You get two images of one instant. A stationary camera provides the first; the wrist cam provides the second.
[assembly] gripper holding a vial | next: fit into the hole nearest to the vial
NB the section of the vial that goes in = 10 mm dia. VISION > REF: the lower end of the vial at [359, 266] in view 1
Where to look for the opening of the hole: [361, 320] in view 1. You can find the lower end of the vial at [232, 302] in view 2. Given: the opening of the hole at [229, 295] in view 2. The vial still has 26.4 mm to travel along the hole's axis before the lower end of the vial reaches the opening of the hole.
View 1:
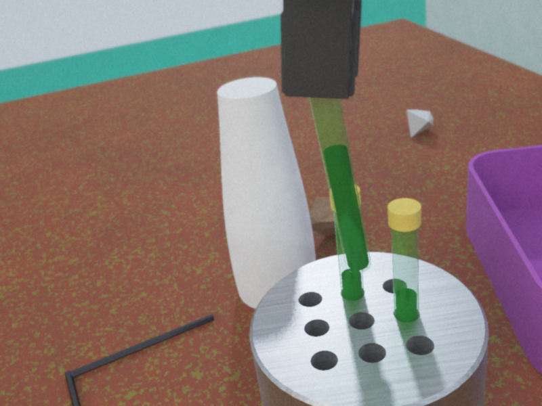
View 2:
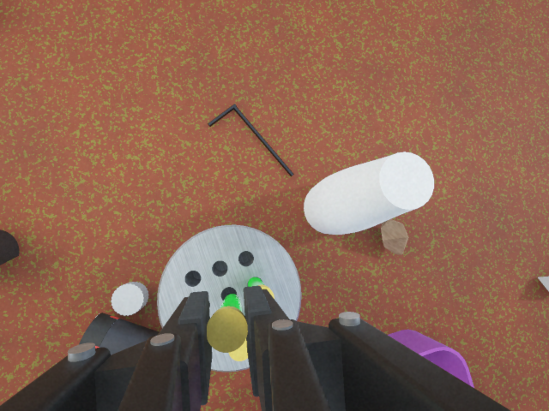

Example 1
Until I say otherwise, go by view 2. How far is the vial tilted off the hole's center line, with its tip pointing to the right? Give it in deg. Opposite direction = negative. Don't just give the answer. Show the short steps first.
Tip at [232, 302]
50 mm back along its center line: [230, 312]
If it were straight, that would be at [232, 325]
The difference has a component of 2.0 px to the left
At about 2.36 px/mm, that's 2.0 / 2.36 = 0.8 mm
Its back end leans asin(0.8 / 50) = 1° that way, so its tip points to the right
Answer: 1
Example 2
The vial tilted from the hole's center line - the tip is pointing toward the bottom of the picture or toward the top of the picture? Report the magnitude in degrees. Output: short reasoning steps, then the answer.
Tip at [232, 302]
50 mm back along its center line: [230, 312]
If it were straight, that would be at [232, 325]
The difference has a component of 12.8 px toward the top of the picture
At about 2.43 px/mm, that's 12.8 / 2.43 = 5.3 mm
Its back end leans asin(5.3 / 50) = 6° that way, so its tip points toward the bottom of the picture
Answer: 6 deg down
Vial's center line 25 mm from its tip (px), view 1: [348, 213]
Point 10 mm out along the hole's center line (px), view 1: [360, 301]
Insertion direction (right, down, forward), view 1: [0.13, 0.86, 0.50]
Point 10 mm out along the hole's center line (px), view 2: [228, 297]
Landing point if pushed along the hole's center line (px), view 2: [232, 295]
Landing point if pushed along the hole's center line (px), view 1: [362, 317]
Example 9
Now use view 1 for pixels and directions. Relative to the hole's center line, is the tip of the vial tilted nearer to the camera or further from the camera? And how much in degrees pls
0 deg
